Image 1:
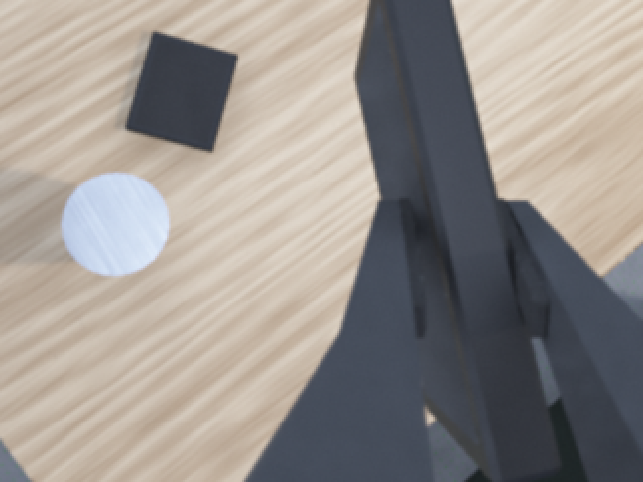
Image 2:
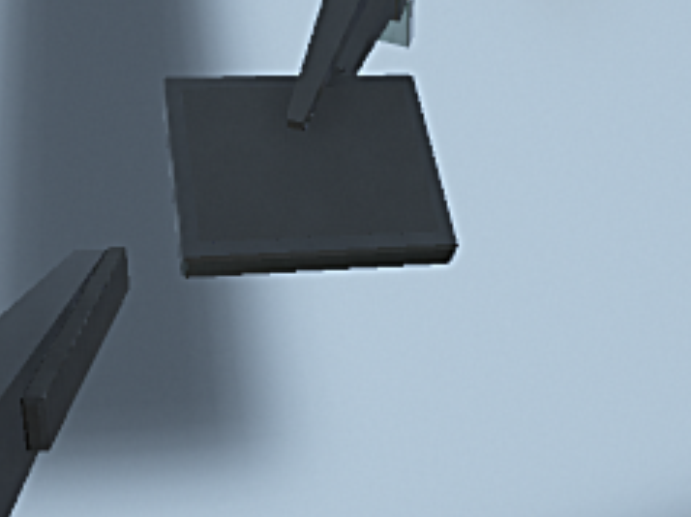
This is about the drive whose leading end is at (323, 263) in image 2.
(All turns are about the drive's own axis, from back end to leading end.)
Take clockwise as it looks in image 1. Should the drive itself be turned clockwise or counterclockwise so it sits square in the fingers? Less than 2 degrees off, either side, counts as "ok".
clockwise
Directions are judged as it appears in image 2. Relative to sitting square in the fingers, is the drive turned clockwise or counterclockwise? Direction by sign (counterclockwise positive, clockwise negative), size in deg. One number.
-12.2
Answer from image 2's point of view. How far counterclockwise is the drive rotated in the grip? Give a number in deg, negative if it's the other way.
-12.2
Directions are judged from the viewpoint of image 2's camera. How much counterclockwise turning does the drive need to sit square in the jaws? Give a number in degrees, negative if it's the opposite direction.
+12.2
